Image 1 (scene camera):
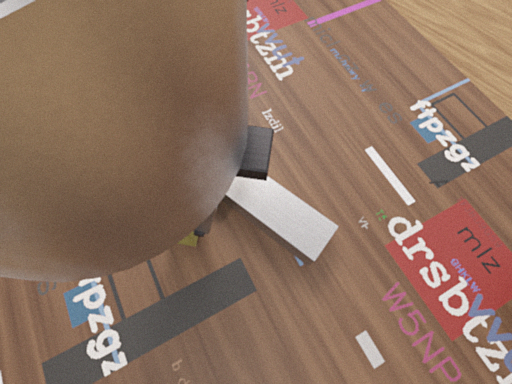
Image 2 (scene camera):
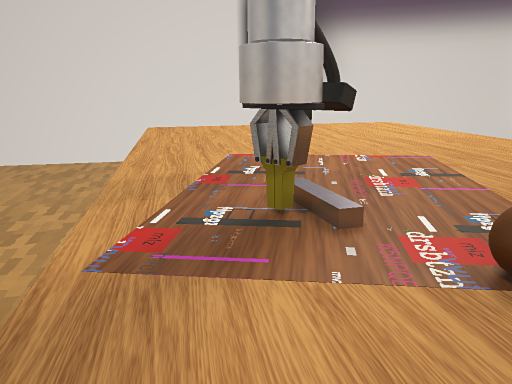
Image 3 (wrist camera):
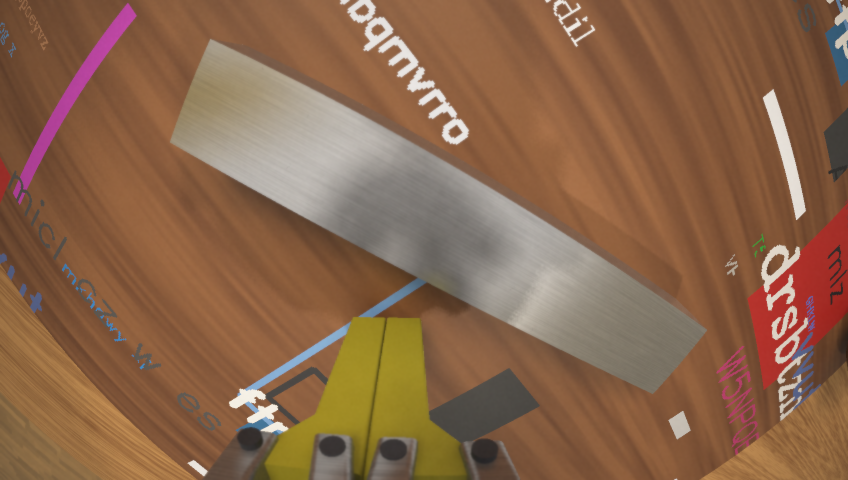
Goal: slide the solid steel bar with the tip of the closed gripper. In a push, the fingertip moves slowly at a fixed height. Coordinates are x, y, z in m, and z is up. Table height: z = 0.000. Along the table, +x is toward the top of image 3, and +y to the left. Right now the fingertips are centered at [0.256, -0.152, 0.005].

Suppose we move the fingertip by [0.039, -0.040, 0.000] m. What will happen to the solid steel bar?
It slides, and turns counterclockwise by about 30° (seen from above).

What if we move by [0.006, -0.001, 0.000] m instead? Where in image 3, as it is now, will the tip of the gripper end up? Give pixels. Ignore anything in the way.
[389, 329]

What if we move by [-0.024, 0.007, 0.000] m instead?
[368, 408]
